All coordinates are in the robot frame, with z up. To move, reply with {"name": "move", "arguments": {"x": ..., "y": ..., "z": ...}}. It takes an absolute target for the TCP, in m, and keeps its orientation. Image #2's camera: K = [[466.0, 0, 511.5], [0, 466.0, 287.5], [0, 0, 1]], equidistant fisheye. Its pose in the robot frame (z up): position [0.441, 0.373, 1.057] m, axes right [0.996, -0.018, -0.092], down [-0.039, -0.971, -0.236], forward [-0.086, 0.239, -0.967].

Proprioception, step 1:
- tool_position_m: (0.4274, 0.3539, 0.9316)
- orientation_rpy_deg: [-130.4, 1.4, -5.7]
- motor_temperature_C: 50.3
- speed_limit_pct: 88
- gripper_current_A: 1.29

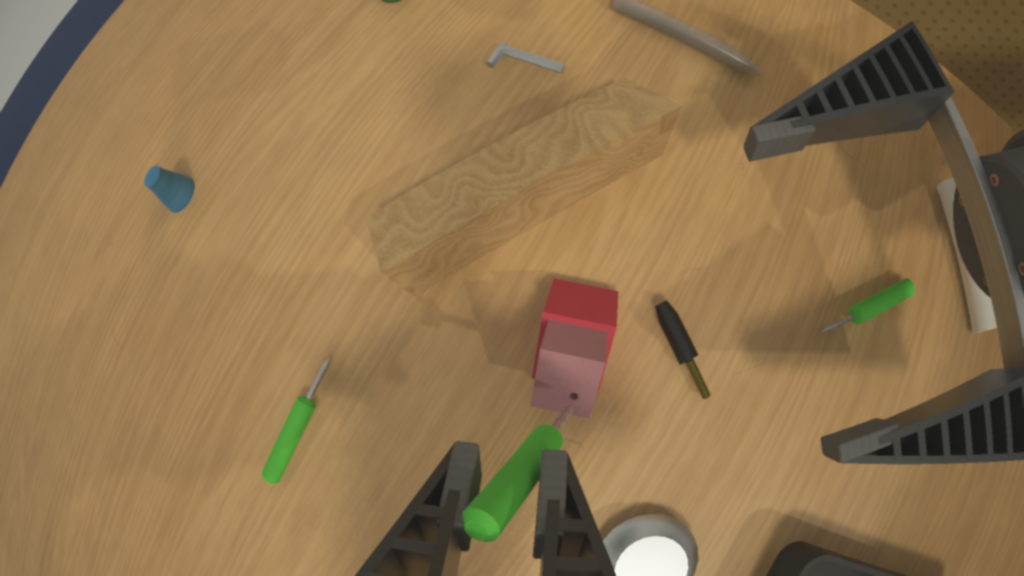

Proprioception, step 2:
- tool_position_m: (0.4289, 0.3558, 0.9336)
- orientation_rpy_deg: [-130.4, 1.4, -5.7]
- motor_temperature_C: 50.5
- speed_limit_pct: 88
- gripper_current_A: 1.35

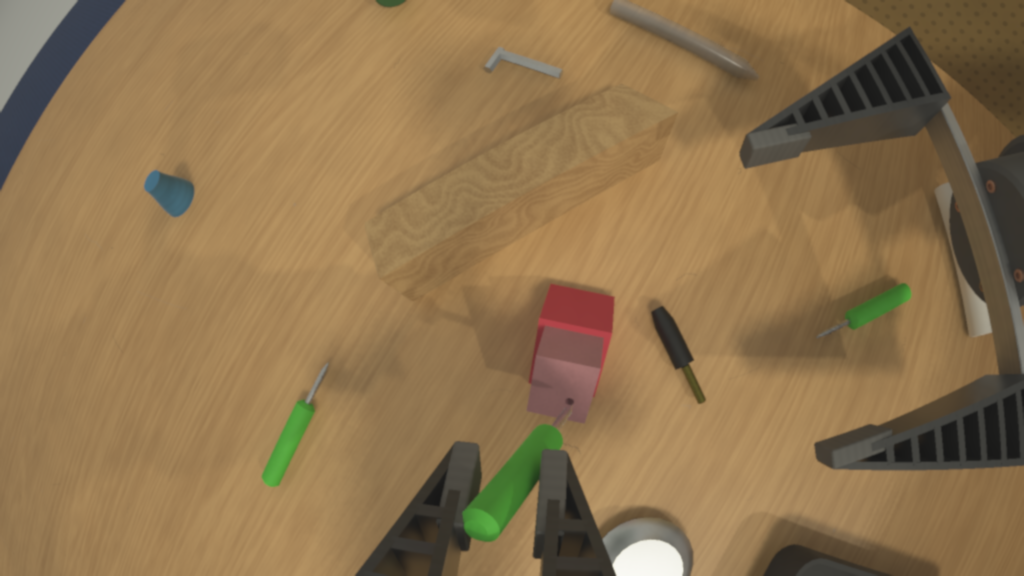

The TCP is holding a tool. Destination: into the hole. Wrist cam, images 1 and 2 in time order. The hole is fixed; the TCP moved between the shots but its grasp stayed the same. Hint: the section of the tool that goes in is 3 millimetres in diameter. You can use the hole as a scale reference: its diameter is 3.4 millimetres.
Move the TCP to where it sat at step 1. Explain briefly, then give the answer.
Now at (0.4289, 0.3558, 0.9336)
Move by (-0.0015, -0.0019, -0.0020)
x: 0.4289 - 0.0015 = 0.4274
y: 0.3558 - 0.0019 = 0.3539
z: 0.9336 - 0.0020 = 0.9316
Answer: {"name": "move", "arguments": {"x": 0.4274, "y": 0.3539, "z": 0.9316}}
